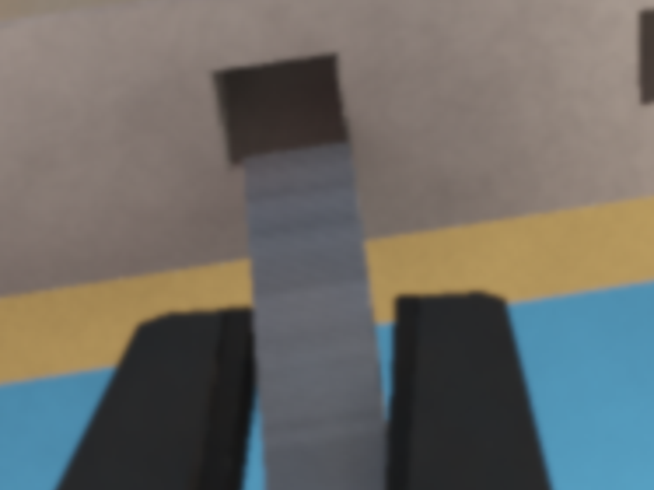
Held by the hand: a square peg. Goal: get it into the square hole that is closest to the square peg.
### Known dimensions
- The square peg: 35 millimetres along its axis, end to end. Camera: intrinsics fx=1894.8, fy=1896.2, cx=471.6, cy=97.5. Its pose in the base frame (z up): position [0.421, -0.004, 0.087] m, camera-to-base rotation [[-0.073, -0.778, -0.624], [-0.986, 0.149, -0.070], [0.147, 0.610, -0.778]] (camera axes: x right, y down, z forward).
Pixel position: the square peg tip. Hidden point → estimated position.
[303, 182]
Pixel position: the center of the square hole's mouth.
[282, 112]
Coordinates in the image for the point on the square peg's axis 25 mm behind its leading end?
[329, 455]
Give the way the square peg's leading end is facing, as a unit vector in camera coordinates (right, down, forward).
[-0.13, -0.69, 0.71]
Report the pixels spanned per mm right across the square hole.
13.5
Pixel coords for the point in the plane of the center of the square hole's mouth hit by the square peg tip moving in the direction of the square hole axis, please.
[301, 165]
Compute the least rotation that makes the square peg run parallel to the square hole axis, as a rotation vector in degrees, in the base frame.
[1, 6, 0]
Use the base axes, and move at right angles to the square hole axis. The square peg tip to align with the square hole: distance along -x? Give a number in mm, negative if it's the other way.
-5.3
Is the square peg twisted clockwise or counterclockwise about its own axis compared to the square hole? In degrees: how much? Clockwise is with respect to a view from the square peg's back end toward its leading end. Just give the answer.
Counterclockwise, 1 deg
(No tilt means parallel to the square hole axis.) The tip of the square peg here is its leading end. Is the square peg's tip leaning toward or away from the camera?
It's leaning toward the camera.
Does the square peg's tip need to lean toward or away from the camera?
It needs to lean away from the camera.
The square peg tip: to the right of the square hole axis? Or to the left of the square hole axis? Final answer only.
Right
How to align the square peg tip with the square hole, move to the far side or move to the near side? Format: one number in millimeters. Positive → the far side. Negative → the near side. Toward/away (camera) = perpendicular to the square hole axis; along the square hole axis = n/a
-5.3
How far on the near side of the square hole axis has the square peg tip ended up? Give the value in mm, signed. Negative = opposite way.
-5.3
